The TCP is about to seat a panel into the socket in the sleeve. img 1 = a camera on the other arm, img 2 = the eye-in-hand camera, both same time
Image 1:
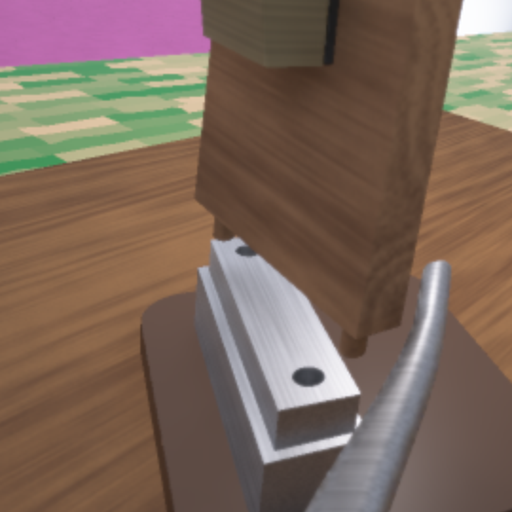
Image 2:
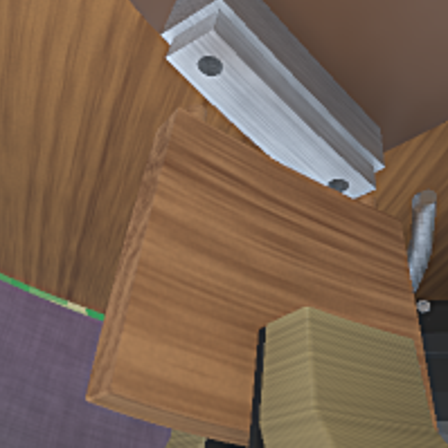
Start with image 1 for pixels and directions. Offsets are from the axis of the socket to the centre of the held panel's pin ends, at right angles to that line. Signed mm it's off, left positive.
-0.8 mm
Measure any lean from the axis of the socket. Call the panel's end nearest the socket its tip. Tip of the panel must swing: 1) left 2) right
2
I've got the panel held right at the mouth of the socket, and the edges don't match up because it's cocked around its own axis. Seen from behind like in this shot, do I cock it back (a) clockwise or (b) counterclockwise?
a
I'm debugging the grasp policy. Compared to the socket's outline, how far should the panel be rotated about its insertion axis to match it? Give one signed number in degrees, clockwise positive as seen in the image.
15°
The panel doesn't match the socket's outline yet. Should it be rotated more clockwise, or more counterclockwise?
It should be rotated more clockwise.
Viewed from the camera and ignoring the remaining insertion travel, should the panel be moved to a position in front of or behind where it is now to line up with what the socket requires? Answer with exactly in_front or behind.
behind
